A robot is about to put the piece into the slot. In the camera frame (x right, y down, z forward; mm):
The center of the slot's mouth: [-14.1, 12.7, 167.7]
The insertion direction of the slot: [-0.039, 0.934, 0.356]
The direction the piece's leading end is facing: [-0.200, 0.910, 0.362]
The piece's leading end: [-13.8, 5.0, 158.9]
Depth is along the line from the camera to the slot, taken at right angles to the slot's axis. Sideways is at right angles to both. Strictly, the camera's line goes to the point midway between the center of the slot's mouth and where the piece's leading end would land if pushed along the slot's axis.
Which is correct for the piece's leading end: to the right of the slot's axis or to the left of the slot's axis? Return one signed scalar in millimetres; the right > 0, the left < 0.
-0.5
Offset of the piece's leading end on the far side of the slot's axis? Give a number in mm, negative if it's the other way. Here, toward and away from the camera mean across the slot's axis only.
-5.4
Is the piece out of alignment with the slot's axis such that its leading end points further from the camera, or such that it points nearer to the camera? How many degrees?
2 deg further
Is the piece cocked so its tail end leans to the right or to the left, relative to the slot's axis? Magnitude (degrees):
9 deg right
